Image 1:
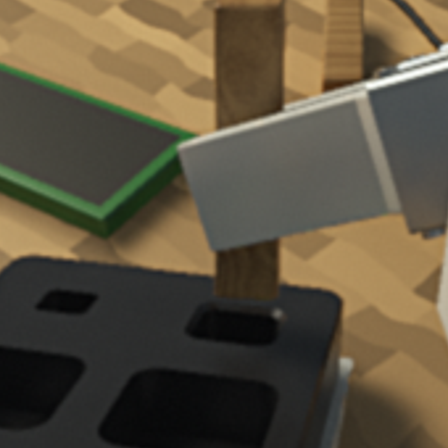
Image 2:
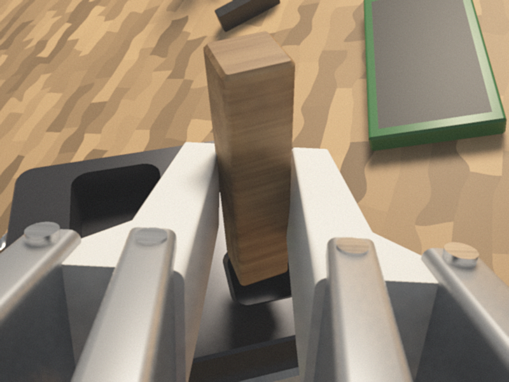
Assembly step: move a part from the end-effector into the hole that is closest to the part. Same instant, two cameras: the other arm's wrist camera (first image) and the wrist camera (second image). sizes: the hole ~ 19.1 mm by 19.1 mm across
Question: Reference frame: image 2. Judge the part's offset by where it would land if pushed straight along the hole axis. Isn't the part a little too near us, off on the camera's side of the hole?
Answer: Yes
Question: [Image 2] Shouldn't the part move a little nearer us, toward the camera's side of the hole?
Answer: No
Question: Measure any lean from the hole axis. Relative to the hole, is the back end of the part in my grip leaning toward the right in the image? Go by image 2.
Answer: No
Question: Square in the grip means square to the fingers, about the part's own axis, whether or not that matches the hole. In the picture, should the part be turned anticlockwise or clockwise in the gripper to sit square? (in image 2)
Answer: clockwise
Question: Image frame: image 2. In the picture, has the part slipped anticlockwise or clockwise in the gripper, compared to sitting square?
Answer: anticlockwise
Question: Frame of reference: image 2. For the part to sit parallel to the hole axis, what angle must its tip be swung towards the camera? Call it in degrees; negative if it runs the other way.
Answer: -1
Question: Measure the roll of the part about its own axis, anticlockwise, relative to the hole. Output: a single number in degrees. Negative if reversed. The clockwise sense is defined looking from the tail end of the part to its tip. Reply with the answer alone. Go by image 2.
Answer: 7
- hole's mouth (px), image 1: (235, 323)
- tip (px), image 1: (247, 287)
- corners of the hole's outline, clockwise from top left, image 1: (206, 302), (282, 311), (268, 345), (186, 335)
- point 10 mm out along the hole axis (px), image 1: (237, 284)
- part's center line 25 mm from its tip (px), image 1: (248, 185)
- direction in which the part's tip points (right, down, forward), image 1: [0.00, 0.93, 0.36]
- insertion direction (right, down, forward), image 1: [-0.03, 0.94, 0.34]
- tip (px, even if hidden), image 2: (256, 261)
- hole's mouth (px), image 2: (261, 271)
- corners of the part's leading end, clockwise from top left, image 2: (229, 251), (268, 239), (285, 271), (243, 285)
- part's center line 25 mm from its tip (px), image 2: (254, 202)
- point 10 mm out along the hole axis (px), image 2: (261, 252)
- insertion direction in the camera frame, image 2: [-0.01, 0.69, 0.72]
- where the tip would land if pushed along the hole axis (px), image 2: (256, 281)
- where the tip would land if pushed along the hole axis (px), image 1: (246, 328)
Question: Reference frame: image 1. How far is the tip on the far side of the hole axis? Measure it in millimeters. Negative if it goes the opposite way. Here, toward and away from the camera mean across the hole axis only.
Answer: -2.8
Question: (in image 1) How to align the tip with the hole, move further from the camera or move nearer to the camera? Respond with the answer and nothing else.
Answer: further
